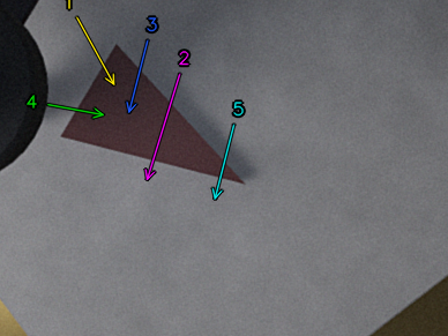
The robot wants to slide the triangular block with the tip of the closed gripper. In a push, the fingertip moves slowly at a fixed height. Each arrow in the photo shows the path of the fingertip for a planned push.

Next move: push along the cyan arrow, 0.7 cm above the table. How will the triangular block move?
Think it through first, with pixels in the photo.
The push goes from [233, 124] to [215, 198].
In the photo, it goes mostly down.
The center of mass is at [141, 122].
The push's line passes right of the center of mass.
Pushing down, right of the center of mass, turns it clockwise.
Answer: It slides, and turns clockwise by about 25° (seen from above).
